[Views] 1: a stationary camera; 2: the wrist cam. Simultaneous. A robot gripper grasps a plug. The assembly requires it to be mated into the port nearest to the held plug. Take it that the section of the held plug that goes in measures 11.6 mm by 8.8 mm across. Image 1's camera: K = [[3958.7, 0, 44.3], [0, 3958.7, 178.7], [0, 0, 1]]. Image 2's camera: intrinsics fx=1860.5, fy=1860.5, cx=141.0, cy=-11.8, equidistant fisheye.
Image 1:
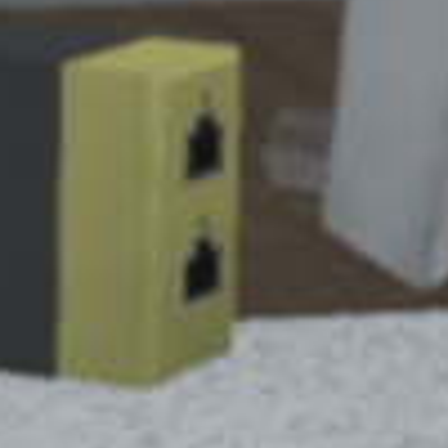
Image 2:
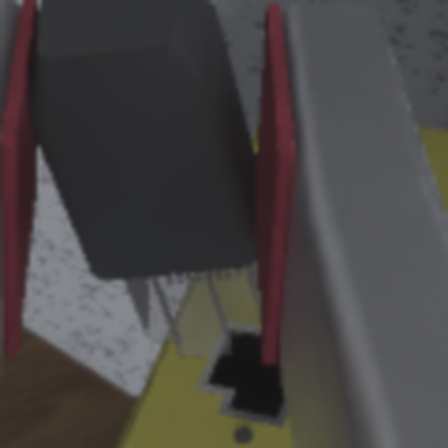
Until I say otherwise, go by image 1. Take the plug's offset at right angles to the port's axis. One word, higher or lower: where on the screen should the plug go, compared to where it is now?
lower

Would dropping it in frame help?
Yes

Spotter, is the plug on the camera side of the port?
No

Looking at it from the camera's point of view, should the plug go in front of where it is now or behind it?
front

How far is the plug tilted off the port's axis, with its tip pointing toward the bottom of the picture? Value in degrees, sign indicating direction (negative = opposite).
0

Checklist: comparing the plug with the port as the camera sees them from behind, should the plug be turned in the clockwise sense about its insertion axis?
Yes

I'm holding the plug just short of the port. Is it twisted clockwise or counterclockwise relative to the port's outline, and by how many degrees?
Counterclockwise, 20 degrees.
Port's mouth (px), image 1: (204, 151)
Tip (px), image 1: (281, 148)
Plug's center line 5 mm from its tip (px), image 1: (310, 151)
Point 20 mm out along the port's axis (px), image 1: (322, 165)
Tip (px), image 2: (206, 310)
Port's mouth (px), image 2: (271, 367)
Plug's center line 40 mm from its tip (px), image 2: (119, 52)
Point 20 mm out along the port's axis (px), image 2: (234, 259)
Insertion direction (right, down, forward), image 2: [0.23, 0.67, 0.70]
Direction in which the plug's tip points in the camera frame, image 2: [0.21, 0.67, 0.71]
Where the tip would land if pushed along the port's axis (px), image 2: (227, 366)
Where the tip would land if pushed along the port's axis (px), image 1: (218, 140)

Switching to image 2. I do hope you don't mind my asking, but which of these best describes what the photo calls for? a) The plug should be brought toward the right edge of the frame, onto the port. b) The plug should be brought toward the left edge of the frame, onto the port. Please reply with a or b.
a

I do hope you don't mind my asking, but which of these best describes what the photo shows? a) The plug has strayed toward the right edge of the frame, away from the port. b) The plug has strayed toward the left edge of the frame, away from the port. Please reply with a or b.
b
